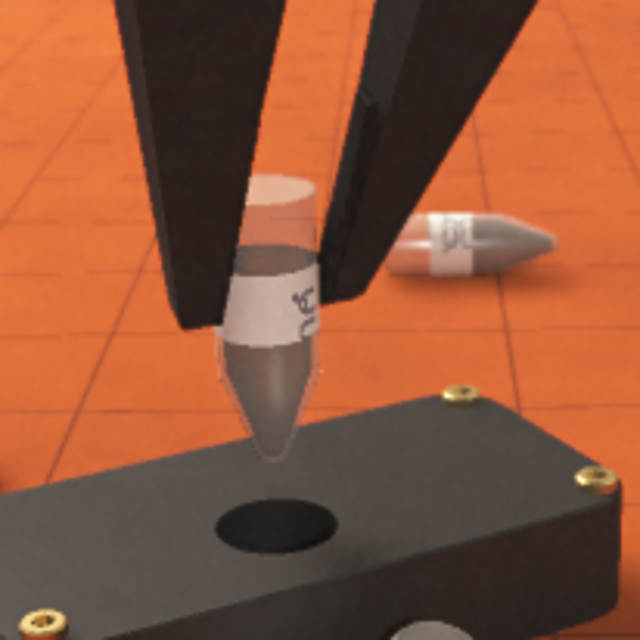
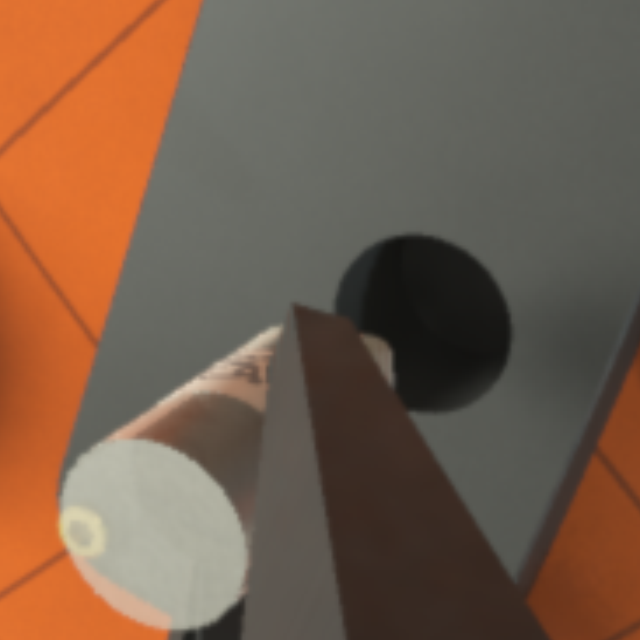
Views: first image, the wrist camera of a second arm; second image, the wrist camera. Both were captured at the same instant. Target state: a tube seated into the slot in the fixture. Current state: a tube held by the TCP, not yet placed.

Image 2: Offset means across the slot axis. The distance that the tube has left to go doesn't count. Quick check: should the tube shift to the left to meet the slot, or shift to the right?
It should shift to the right.
